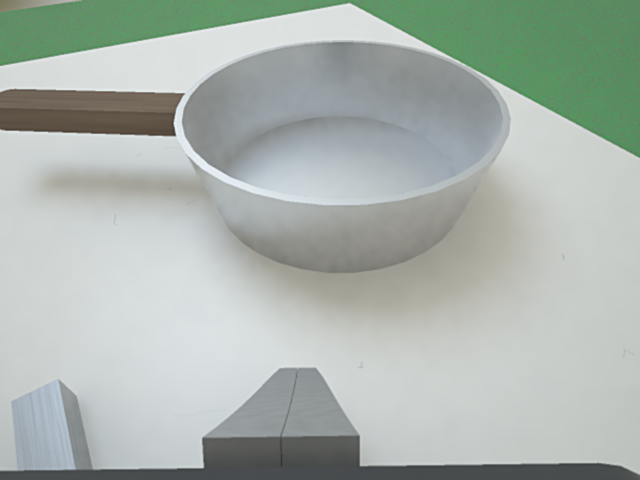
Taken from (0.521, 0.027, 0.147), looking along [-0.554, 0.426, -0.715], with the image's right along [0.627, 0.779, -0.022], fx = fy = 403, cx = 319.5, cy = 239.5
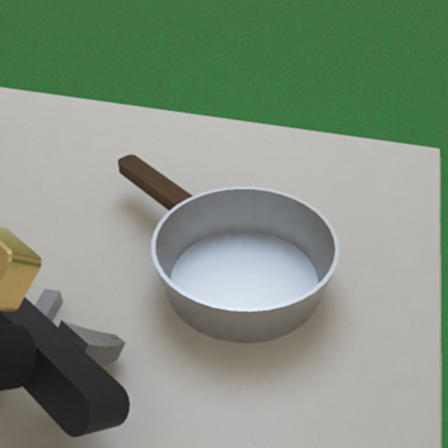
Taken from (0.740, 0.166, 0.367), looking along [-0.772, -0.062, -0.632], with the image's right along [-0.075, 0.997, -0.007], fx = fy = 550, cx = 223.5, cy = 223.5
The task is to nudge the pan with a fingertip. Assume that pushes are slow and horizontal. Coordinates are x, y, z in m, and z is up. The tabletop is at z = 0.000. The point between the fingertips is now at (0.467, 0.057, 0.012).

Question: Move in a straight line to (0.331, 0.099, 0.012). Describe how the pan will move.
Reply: It slides, and turns clockwise by about 30° (seen from above).

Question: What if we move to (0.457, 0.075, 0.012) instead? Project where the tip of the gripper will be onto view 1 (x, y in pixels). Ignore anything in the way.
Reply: (320, 339)

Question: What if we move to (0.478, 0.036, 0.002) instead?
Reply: (268, 465)
